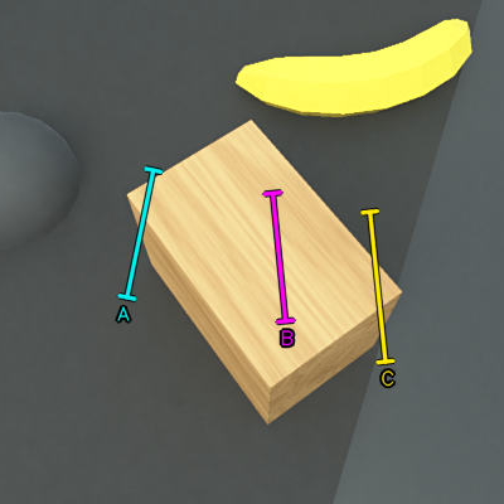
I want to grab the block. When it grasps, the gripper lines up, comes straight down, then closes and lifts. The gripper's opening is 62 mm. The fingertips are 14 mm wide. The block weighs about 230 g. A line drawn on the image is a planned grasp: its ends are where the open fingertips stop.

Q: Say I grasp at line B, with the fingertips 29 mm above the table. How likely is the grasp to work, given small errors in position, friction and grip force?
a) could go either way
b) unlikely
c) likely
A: b
